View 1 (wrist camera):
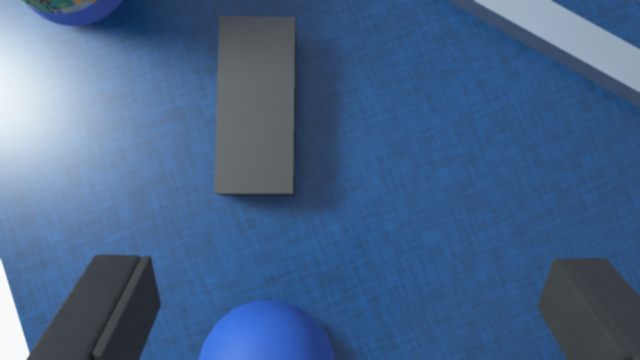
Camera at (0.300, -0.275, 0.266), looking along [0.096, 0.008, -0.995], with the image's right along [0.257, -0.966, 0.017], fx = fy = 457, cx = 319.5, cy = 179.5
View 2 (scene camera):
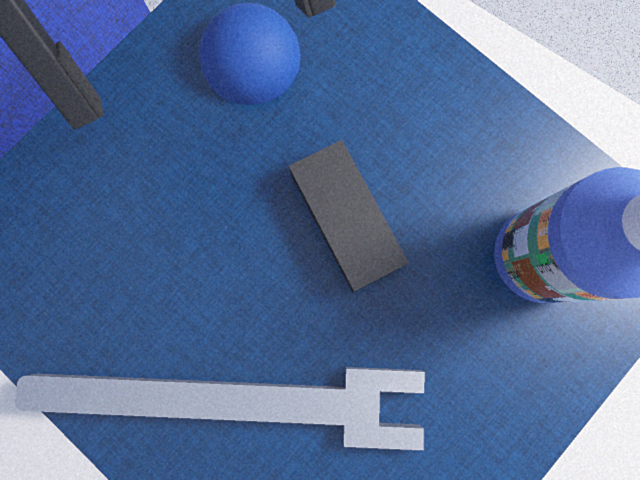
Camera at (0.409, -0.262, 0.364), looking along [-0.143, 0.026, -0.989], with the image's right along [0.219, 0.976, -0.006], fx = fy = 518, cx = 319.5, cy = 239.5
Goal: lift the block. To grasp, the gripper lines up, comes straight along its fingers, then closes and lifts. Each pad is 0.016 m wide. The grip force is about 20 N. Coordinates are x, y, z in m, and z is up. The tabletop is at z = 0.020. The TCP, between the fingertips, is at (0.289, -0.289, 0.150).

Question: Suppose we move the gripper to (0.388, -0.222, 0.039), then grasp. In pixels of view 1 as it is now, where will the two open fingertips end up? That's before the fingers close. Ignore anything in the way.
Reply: (161, 28) and (351, 31)

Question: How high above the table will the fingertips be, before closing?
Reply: 0.019 m

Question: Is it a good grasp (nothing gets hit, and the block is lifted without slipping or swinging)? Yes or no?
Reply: Yes

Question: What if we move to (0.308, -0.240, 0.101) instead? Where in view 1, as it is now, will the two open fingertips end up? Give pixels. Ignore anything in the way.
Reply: (86, 175) and (356, 177)

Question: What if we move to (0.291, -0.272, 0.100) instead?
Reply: (162, 245) and (431, 247)
